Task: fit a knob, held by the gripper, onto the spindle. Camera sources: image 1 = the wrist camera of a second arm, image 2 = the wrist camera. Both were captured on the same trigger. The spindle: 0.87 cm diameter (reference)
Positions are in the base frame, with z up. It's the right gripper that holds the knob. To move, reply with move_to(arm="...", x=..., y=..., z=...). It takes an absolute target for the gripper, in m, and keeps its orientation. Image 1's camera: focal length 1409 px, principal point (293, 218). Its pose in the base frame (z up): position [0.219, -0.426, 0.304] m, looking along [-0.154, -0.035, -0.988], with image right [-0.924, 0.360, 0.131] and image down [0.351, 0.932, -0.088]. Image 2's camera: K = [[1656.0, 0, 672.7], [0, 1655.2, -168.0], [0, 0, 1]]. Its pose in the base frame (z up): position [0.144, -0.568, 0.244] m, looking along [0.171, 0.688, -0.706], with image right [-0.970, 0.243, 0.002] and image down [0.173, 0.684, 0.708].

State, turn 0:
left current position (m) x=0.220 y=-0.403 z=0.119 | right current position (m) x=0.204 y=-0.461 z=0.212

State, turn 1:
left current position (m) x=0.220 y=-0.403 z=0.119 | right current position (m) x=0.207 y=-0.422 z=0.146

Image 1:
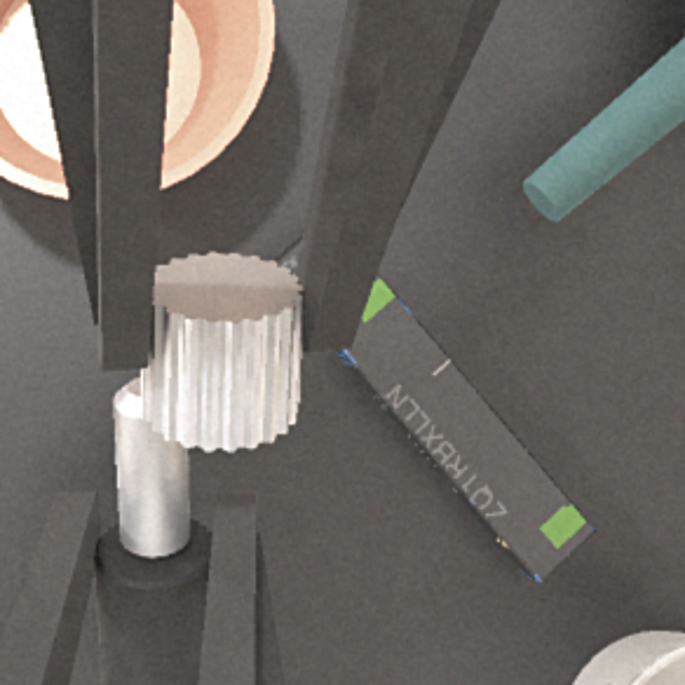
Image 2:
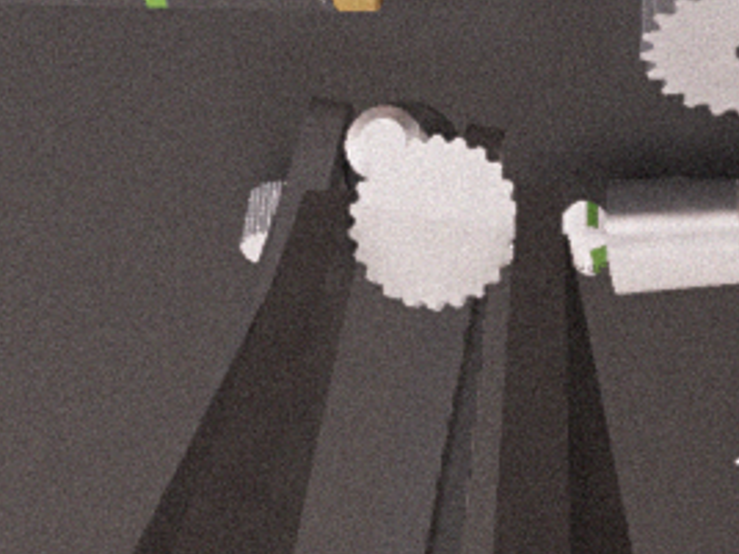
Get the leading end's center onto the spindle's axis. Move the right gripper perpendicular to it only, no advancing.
move_to(arm="right", x=0.213, y=-0.429, z=0.137)
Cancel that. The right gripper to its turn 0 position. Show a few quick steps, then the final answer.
Now at x=0.207 y=-0.422 z=0.146
Move by x=-0.003 y=-0.039 z=0.066
x: 0.207 - 0.003 = 0.204
y: -0.422 - 0.039 = -0.461
z: 0.146 + 0.066 = 0.212
Answer: move_to(arm="right", x=0.204, y=-0.461, z=0.212)
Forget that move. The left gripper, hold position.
move_to(arm="left", x=0.220, y=-0.403, z=0.119)
